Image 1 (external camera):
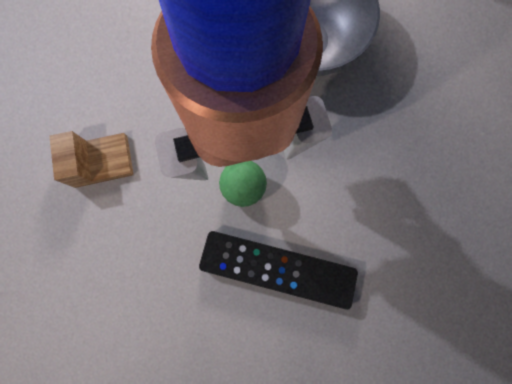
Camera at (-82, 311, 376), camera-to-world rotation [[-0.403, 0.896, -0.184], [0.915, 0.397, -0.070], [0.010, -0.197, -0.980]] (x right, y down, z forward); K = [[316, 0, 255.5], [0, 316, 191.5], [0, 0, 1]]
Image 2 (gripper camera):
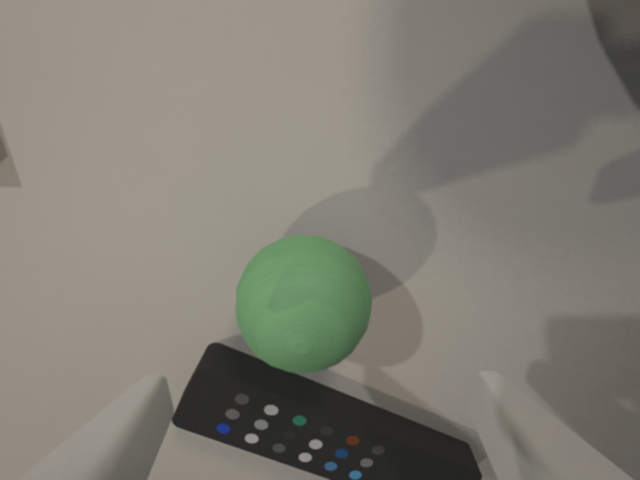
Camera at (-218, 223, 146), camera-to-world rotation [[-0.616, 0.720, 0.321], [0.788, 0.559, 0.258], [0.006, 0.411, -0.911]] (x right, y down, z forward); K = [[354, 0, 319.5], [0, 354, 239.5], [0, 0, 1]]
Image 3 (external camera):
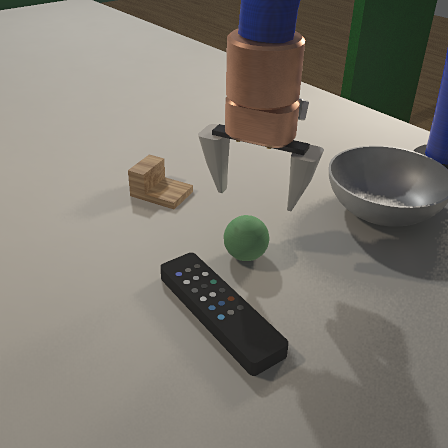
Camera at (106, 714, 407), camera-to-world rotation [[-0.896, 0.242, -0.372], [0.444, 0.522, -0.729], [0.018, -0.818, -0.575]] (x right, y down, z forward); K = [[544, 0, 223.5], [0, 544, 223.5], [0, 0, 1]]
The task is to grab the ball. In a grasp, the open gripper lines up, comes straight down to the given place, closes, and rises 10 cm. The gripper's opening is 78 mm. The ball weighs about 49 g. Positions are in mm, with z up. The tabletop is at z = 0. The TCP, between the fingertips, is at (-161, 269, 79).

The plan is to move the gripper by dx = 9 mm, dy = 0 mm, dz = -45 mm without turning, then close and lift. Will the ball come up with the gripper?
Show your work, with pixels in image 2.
Open fingertips: (204, 312) and (407, 310)
Their height above the table: 33 mm
Way in: clear.
The fingers overlap it by 21 mm from their tips.
Width at the pads: 51 mm
Once gripped, the pads press on it about 10° from head-on.
Weight: about 49 g
Center of mass: (303, 301), 0 mm horizontally from the middle of where it's gripped
The pads can hold that.
Answer: Yes.

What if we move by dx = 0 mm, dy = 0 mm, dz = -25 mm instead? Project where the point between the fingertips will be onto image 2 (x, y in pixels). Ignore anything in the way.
(320, 329)

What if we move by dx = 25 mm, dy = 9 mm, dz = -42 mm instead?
(298, 354)

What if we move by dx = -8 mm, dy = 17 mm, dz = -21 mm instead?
(377, 348)

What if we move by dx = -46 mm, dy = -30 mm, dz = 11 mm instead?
(351, 203)

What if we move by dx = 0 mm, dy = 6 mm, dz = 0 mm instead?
(337, 401)
